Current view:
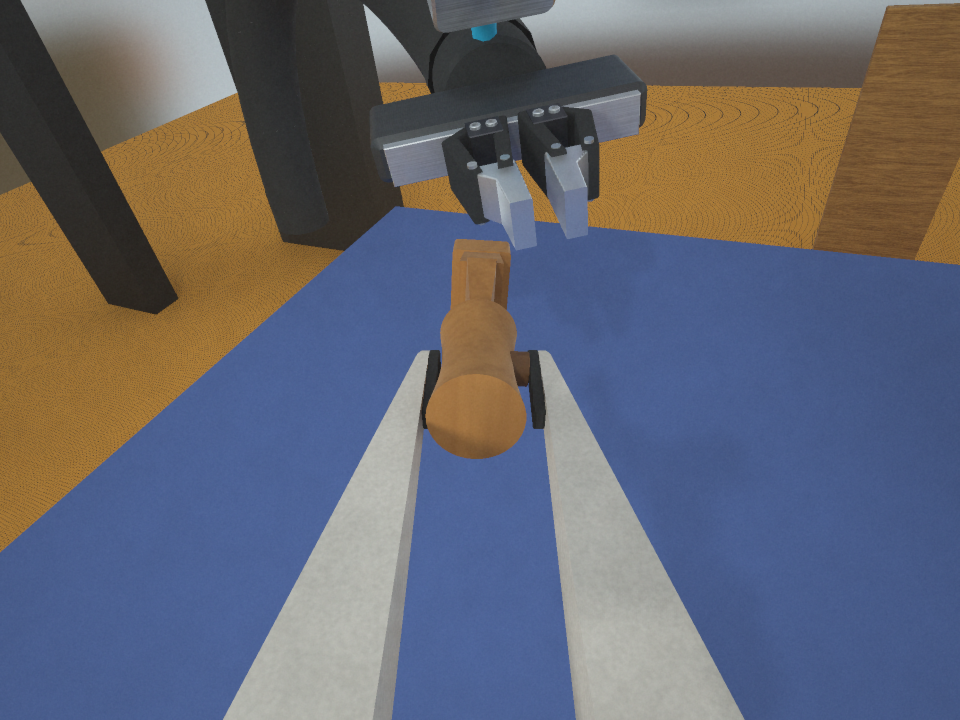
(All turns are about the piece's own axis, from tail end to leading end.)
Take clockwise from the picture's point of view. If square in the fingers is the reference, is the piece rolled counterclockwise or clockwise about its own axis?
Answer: clockwise
